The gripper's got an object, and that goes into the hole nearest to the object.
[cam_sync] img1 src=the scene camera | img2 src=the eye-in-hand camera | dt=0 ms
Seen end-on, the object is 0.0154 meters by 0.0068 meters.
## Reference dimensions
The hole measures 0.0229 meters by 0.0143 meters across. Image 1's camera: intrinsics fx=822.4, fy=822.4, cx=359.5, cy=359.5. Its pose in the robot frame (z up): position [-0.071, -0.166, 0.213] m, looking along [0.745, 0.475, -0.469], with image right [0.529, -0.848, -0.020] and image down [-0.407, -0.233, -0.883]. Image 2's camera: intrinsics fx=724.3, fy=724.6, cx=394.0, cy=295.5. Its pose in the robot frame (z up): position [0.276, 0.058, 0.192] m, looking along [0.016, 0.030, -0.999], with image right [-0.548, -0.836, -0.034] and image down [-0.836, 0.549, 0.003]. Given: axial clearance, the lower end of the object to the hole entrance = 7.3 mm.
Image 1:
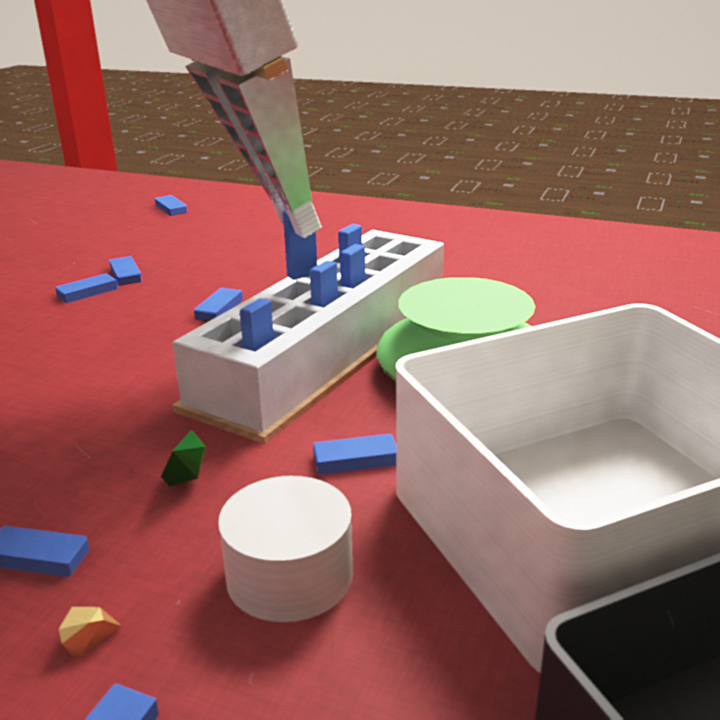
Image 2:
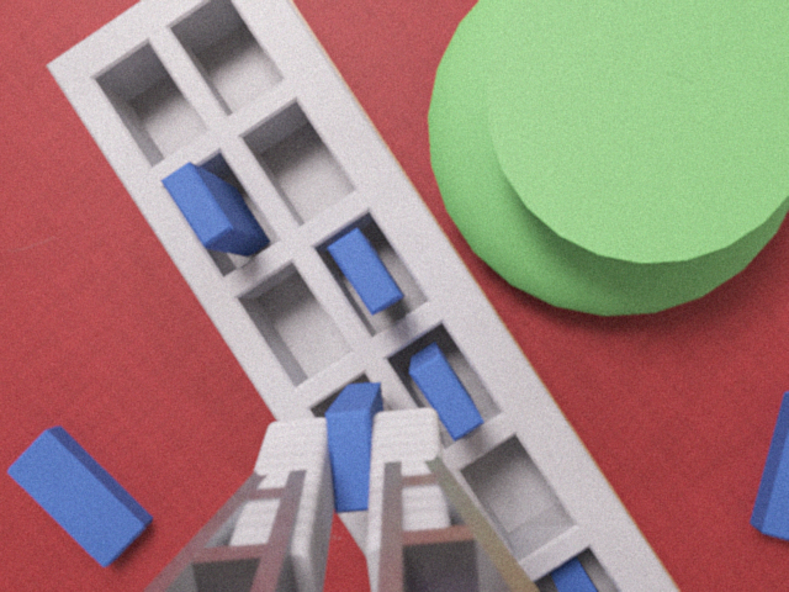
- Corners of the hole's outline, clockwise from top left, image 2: (308, 409), (364, 373), (424, 463), (367, 500)
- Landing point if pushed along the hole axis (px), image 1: (303, 288)
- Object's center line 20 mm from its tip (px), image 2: (360, 440)
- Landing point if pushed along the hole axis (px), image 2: (370, 414)
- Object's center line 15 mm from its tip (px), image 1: (301, 249)
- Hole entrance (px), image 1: (294, 289)

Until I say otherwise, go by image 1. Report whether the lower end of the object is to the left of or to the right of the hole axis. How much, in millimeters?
4.7 mm right
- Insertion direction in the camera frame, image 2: [0.03, 0.00, 1.00]
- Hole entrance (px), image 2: (366, 436)
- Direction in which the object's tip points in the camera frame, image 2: [0.03, 0.00, 1.00]
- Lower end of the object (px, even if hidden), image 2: (368, 420)
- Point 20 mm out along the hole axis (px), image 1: (292, 254)

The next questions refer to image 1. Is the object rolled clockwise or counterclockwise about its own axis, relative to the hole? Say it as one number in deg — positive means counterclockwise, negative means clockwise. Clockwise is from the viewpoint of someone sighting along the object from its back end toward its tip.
-28

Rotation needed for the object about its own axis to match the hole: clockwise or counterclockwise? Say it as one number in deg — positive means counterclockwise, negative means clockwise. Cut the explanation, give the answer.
28
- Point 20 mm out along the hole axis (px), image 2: (358, 458)
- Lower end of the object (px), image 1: (302, 276)

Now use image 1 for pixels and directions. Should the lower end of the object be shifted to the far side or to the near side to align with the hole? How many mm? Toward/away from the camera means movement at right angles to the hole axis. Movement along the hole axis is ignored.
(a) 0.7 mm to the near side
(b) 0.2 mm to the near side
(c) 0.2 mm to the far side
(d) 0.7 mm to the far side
a

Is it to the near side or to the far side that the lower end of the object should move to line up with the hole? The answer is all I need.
Near side
